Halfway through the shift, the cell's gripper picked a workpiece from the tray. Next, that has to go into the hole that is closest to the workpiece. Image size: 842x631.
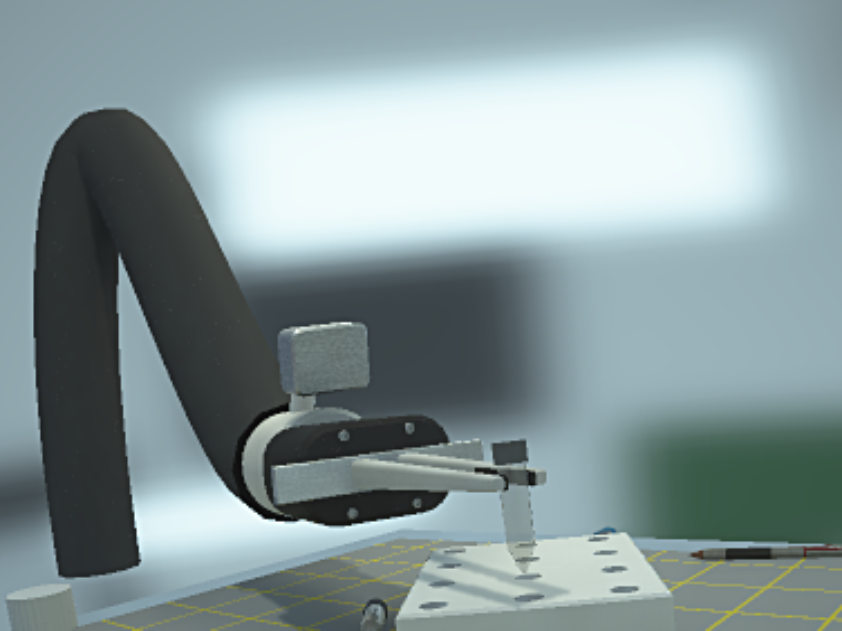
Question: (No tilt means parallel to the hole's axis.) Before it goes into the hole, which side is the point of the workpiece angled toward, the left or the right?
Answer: It's angled toward the right.
